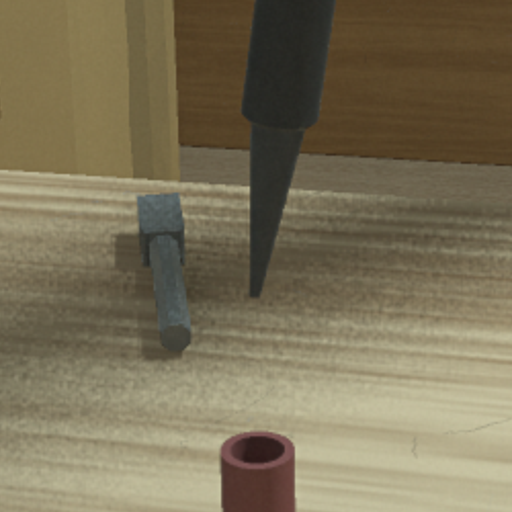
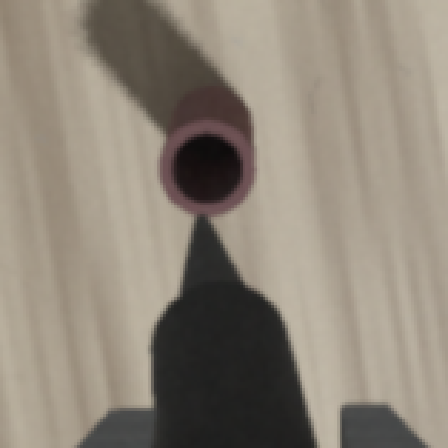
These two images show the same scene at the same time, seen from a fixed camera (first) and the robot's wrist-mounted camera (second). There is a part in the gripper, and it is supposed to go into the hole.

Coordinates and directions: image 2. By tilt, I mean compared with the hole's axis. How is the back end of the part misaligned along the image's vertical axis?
Tilted down
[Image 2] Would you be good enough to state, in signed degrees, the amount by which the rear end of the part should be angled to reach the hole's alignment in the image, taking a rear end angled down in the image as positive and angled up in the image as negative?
-7°
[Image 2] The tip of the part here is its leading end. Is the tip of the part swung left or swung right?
It's swung left.
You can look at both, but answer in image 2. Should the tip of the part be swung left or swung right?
It should be swung right.
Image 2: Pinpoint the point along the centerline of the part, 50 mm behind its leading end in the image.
[231, 421]
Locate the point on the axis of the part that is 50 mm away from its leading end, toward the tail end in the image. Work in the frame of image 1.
[290, 32]
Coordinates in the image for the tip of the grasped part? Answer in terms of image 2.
[201, 221]
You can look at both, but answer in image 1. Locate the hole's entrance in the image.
[257, 449]
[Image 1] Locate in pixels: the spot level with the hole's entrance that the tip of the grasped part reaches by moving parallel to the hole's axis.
[257, 449]
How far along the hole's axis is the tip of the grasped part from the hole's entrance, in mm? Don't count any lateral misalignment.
32.7 mm
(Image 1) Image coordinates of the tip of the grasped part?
[254, 296]
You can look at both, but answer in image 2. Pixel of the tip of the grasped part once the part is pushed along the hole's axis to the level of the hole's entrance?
[207, 169]
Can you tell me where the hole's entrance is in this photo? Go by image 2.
[207, 168]
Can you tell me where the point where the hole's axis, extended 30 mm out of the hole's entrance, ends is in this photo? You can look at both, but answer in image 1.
[254, 309]
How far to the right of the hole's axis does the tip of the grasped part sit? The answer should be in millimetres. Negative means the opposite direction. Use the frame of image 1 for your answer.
0.1
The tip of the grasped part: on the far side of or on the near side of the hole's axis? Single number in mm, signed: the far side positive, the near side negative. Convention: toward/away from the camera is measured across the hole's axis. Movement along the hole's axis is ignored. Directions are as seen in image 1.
0.0
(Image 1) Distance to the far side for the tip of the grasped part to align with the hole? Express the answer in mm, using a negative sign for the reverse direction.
0.0
